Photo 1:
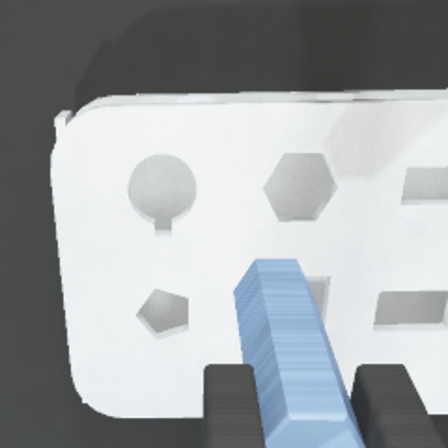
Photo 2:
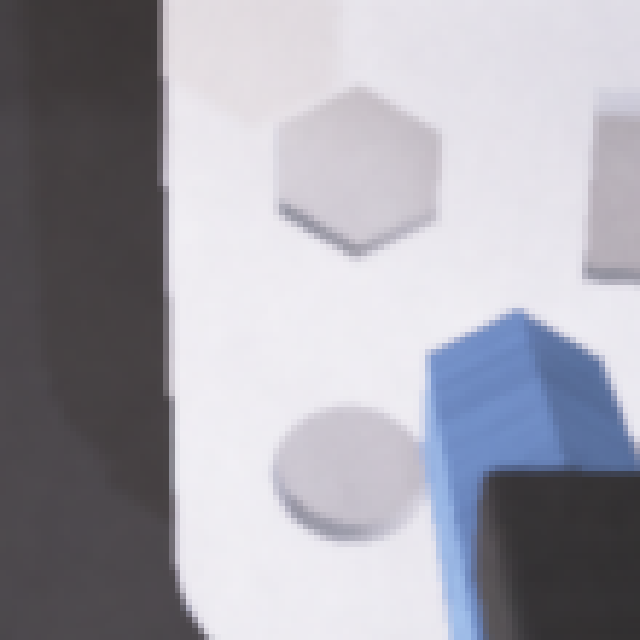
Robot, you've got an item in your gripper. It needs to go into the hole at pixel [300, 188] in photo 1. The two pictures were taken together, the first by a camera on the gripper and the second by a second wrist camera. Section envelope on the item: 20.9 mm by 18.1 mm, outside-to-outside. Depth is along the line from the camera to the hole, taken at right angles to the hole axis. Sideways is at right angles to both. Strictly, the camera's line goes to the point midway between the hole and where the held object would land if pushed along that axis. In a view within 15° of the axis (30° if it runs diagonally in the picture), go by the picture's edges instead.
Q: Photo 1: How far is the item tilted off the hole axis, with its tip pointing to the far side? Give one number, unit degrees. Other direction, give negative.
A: -4
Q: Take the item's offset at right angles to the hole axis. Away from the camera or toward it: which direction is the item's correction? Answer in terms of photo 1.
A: Toward the camera.
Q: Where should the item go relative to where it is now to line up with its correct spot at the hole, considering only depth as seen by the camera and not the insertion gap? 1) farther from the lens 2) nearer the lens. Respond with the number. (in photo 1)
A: 2
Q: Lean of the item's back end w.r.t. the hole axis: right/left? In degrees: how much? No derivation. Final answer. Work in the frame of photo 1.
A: left, 4°
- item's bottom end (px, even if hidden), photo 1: (272, 289)
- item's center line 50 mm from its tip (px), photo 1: (298, 398)
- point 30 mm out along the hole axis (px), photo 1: (319, 215)
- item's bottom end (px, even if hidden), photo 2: (510, 396)
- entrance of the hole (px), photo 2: (358, 173)
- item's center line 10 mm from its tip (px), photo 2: (521, 442)
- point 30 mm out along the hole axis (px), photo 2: (342, 264)
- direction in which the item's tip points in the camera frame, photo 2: [0.02, -0.62, 0.78]
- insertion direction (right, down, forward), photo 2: [0.11, -0.61, 0.79]
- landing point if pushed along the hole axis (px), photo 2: (503, 272)
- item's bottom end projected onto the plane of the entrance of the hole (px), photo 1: (257, 248)
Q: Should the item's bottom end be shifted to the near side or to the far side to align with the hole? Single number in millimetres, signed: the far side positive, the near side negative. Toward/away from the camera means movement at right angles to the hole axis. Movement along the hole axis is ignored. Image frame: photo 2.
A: -11.6
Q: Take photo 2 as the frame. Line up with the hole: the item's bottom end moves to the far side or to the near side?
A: near side
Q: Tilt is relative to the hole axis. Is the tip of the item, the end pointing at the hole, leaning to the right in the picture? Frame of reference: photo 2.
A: No
